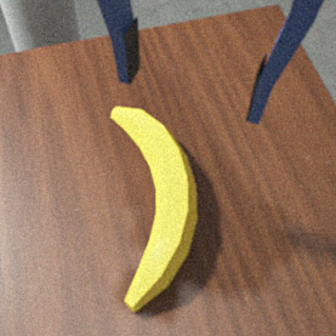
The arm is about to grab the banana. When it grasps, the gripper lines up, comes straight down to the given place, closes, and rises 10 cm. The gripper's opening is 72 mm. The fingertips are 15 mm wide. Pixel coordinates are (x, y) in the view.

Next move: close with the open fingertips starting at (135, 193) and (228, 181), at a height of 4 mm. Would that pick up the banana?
Yes
